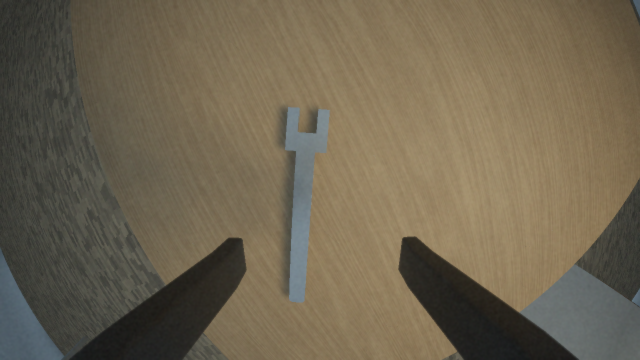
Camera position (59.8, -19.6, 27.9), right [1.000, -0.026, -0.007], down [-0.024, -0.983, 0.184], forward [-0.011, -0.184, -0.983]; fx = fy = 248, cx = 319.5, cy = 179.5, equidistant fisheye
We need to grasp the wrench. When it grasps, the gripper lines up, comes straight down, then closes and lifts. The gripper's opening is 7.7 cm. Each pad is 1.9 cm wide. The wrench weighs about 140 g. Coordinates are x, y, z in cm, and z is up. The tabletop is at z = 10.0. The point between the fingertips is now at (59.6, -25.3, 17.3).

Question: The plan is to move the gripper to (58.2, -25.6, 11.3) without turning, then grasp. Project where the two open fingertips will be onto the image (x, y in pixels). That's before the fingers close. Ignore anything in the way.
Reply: (249, 219) and (355, 219)

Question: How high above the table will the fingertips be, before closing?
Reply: 1.3 cm

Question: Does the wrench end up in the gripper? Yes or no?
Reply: No

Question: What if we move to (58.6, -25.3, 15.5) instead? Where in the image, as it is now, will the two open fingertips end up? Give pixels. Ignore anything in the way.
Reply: (236, 239) and (372, 240)

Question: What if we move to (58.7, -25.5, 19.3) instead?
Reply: (211, 276) and (390, 279)

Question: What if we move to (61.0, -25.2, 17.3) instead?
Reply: (271, 254) and (425, 250)

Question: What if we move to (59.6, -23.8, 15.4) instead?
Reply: (251, 214) and (392, 213)
